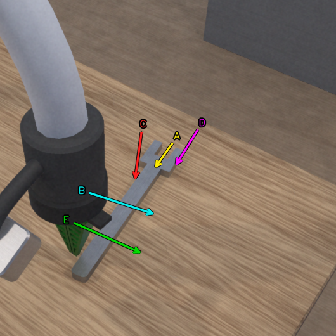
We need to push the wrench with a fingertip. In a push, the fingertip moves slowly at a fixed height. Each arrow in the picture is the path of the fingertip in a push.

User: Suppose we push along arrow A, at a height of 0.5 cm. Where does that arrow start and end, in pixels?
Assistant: From [172, 143] to [156, 166]

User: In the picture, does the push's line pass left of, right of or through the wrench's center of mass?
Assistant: Through it

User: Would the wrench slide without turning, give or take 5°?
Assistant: Yes.
